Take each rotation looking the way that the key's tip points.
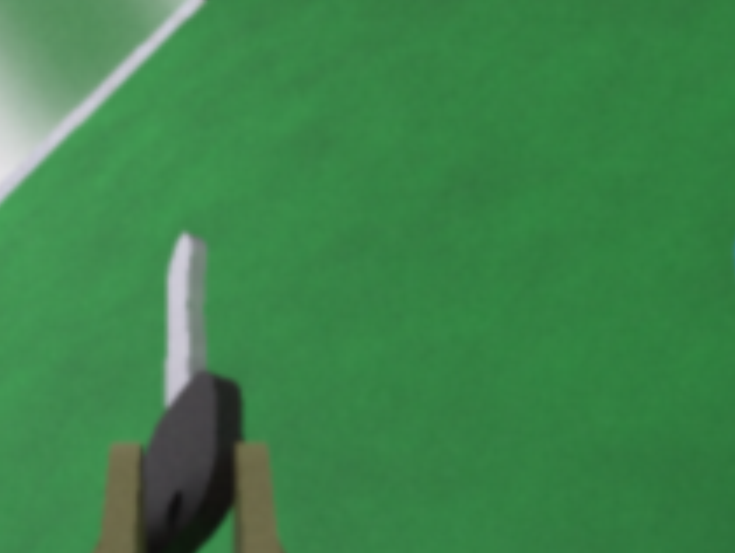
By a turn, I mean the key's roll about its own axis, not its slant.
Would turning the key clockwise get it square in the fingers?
no
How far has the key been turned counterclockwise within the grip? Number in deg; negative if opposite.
-27
